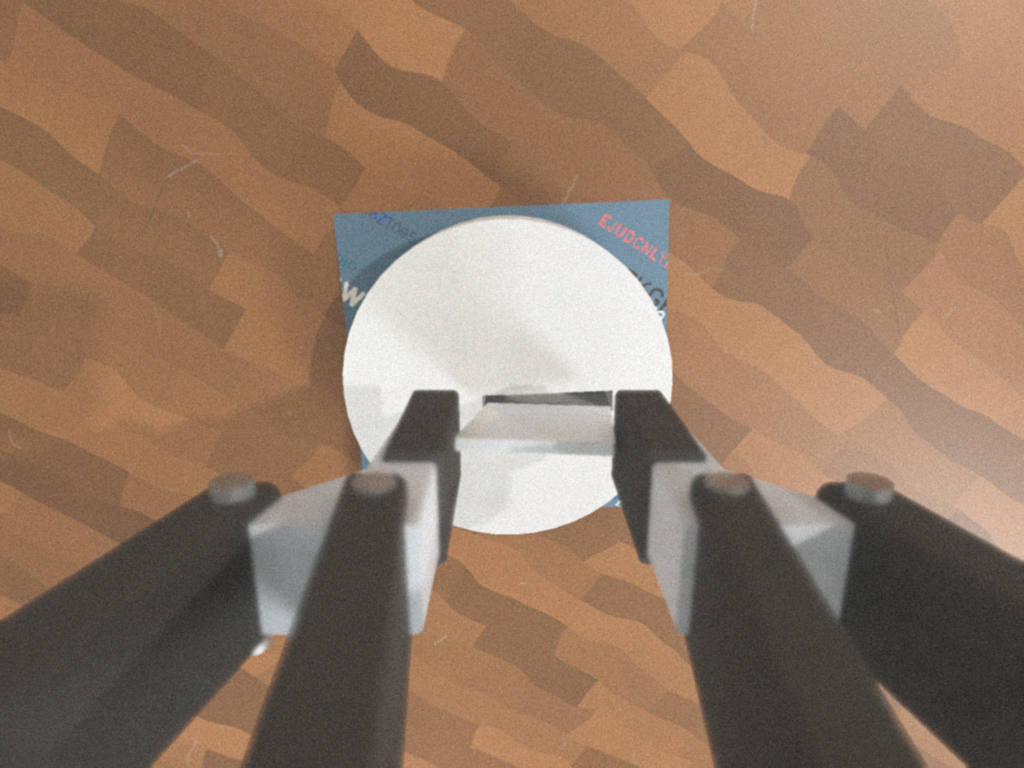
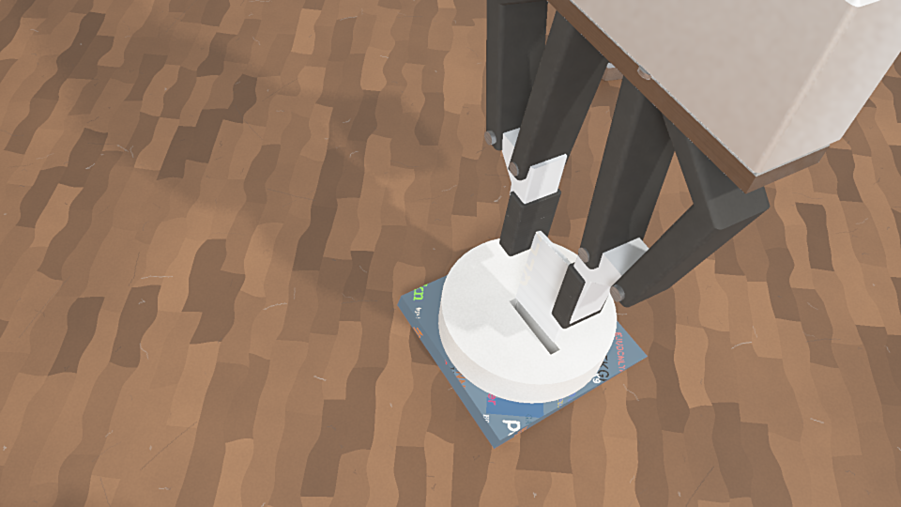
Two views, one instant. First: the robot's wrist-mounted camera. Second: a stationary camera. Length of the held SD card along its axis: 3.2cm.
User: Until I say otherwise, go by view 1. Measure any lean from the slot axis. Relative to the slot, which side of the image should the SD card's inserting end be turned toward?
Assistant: Left

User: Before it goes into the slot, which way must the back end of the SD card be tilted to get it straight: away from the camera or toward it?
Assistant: The back end must be tilted 10.1° away from the camera.

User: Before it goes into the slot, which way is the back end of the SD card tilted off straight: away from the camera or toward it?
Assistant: The back end is tilted 10.1° toward the camera.

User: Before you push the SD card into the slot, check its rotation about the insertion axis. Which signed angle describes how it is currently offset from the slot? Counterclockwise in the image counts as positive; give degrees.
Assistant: -2.4°

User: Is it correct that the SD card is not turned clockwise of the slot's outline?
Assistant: No

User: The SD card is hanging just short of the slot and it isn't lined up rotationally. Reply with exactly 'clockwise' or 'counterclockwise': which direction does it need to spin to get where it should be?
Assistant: counterclockwise
